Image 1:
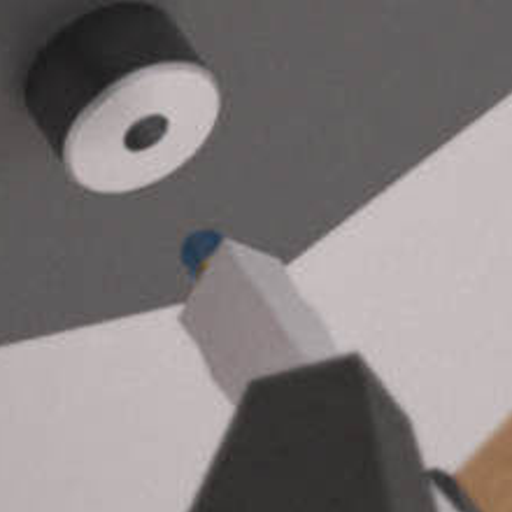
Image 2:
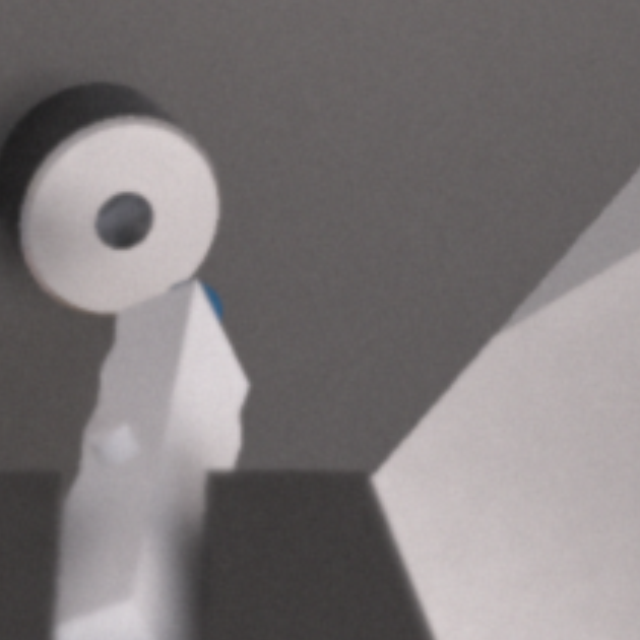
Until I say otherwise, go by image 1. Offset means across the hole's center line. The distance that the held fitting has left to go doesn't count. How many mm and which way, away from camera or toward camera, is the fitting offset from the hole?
1 mm away from the camera.
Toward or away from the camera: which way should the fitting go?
Toward the camera
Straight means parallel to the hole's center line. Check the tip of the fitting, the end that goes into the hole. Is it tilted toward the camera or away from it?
Away from it
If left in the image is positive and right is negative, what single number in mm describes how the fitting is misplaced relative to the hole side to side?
+1 mm
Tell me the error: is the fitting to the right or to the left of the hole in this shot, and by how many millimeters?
To the left, 1 millimeter
